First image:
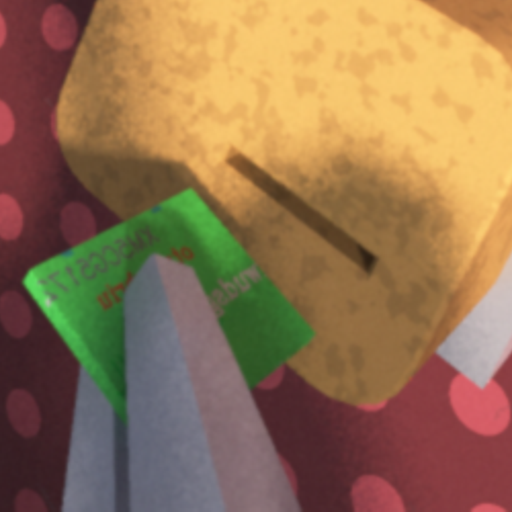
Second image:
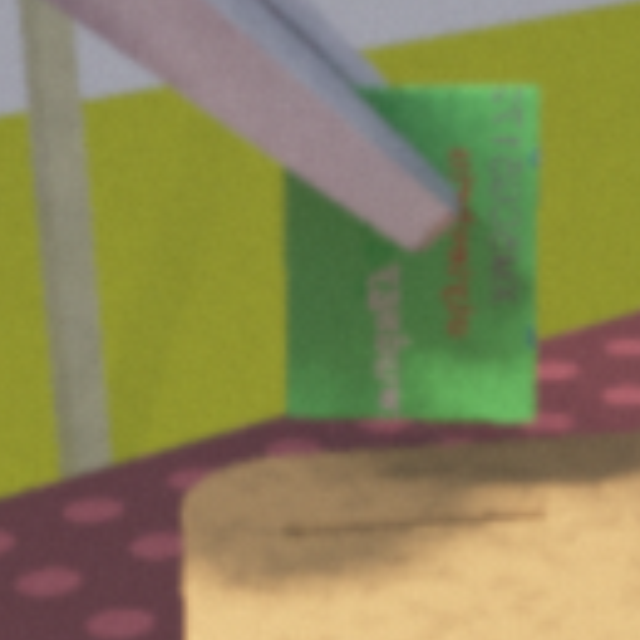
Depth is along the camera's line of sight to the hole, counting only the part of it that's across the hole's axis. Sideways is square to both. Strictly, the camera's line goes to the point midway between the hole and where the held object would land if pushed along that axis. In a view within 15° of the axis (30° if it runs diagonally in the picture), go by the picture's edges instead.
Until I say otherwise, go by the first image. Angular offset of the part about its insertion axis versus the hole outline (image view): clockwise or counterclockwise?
clockwise

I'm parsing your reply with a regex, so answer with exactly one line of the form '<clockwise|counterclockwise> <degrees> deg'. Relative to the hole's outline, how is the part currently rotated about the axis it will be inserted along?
clockwise 11 deg

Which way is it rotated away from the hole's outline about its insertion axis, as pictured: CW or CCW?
CW

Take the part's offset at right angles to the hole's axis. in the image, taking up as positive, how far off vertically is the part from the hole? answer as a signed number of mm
-3 mm

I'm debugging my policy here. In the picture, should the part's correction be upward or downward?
Upward

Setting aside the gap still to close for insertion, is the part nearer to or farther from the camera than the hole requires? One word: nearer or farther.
farther

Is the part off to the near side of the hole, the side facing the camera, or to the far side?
far

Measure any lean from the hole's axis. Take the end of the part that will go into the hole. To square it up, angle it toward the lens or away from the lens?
Away from the lens
